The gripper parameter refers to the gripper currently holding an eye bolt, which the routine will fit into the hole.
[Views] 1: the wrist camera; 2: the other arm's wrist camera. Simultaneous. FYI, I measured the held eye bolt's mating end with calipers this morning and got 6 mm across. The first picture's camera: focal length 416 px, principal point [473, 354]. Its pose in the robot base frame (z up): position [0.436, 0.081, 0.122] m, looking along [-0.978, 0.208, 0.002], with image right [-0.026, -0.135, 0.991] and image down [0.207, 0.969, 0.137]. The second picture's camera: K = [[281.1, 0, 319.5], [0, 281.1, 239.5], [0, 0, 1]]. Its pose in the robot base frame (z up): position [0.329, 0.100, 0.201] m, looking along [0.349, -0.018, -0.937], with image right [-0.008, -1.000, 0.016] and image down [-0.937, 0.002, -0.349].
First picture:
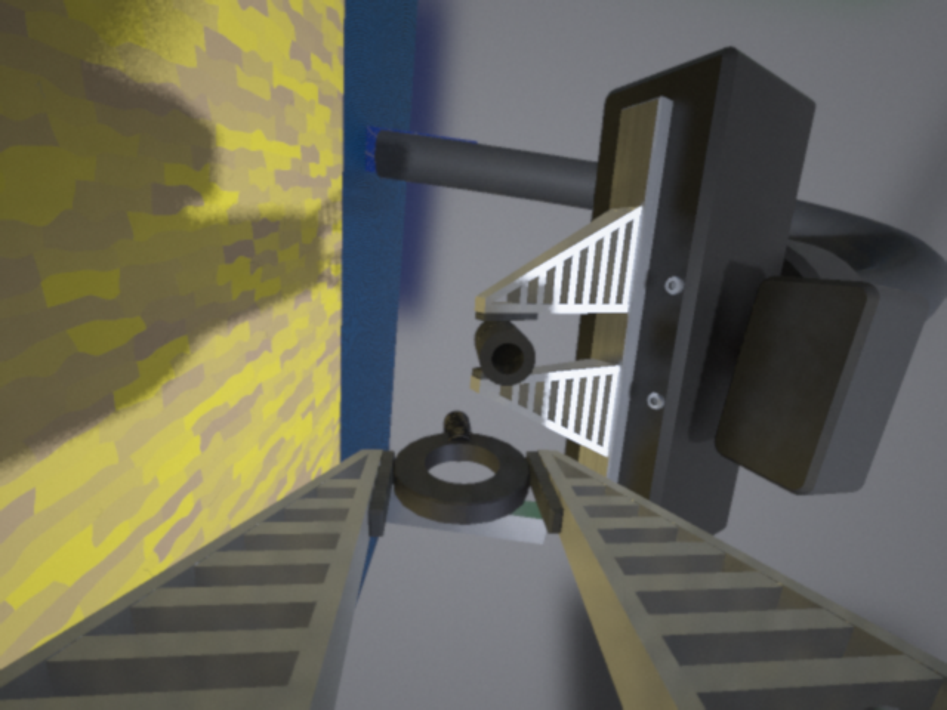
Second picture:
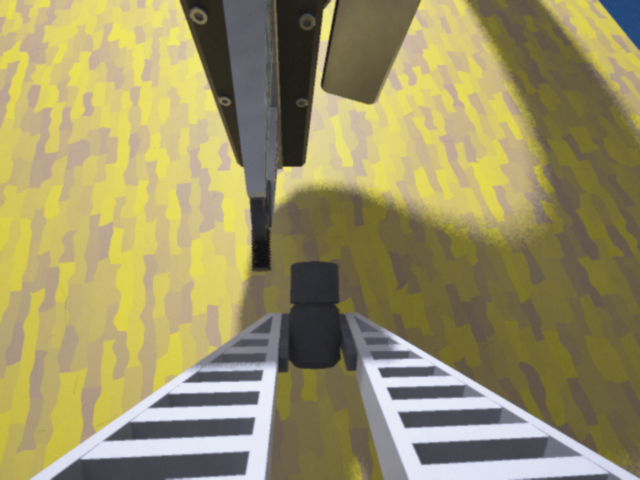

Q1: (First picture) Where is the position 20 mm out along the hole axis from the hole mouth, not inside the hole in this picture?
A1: [523, 385]

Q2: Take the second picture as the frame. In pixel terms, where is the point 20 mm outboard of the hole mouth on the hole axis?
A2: [314, 195]

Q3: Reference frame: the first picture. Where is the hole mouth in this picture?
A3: [507, 358]

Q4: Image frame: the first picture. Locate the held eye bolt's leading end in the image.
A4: [456, 422]

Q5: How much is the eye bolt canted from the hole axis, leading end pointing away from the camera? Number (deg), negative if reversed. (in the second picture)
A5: +2

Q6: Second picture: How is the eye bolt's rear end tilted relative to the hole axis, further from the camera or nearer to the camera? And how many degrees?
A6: Nearer, 2 deg

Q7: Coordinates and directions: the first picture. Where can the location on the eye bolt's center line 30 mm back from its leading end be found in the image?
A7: [465, 506]

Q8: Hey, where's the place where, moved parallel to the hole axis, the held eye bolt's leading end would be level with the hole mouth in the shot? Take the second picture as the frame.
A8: [261, 272]

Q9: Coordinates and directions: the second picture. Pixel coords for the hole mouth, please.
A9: [314, 265]

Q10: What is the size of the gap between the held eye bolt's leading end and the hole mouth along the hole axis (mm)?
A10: 0.5 mm

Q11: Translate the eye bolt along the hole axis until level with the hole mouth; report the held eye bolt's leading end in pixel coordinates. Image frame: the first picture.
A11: [456, 421]

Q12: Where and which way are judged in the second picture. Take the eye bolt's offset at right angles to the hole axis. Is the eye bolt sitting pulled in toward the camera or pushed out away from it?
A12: Pushed out away from the camera, 10.7 mm.

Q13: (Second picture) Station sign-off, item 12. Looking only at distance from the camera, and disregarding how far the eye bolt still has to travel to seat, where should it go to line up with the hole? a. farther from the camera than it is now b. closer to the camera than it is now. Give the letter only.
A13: b

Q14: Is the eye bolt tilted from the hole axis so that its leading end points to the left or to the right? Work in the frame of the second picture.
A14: Right

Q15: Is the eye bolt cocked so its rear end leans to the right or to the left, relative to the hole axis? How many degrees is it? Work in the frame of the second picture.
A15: Left, 3 deg

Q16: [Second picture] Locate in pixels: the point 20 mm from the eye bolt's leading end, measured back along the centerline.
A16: [260, 205]

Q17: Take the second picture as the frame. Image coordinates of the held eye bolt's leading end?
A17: [261, 270]
